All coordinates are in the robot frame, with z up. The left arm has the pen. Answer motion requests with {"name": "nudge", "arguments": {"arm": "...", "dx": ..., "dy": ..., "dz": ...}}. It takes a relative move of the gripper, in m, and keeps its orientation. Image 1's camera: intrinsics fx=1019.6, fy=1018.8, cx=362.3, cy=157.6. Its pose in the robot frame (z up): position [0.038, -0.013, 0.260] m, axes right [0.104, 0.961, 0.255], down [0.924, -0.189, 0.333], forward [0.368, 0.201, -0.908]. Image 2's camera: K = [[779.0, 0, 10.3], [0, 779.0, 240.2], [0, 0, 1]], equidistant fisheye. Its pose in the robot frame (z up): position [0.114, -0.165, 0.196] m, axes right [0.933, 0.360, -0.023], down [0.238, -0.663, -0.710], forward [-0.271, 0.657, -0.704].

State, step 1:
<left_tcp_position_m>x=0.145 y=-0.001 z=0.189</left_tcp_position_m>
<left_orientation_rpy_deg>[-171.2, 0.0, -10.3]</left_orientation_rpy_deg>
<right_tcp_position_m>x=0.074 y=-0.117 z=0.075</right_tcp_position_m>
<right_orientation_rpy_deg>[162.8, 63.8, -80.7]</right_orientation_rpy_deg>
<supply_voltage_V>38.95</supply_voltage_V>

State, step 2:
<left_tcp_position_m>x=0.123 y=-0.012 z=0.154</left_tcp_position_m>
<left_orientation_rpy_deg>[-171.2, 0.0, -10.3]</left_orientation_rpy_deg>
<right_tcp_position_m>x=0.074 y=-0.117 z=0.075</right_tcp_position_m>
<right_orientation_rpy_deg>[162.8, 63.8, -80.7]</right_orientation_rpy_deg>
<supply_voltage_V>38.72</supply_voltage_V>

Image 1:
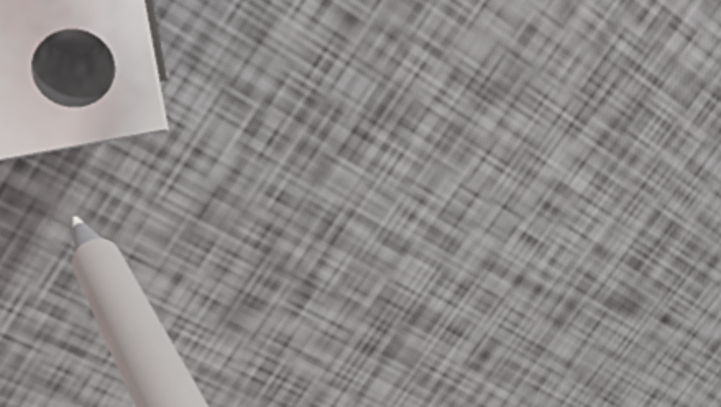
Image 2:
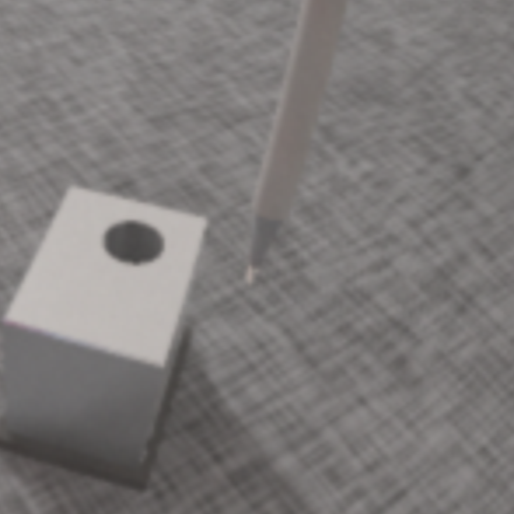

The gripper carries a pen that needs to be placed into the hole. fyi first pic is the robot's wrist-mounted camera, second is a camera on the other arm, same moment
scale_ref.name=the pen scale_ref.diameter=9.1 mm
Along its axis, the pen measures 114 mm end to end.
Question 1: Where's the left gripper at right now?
x=0.123 y=-0.012 z=0.154
